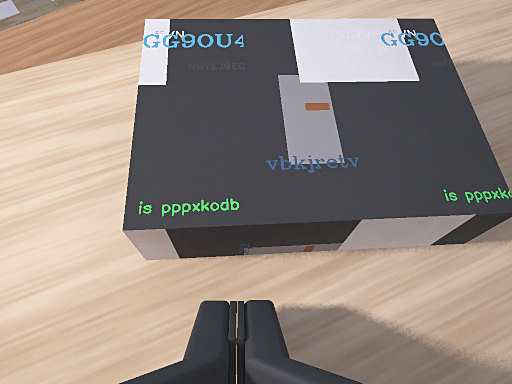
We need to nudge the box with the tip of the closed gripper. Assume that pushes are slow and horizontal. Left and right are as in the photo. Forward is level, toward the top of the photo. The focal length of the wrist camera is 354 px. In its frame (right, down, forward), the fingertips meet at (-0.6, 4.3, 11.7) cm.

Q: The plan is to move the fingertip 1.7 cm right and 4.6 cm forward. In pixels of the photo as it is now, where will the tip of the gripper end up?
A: (284, 197)

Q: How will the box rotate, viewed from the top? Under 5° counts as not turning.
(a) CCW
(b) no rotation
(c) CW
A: b
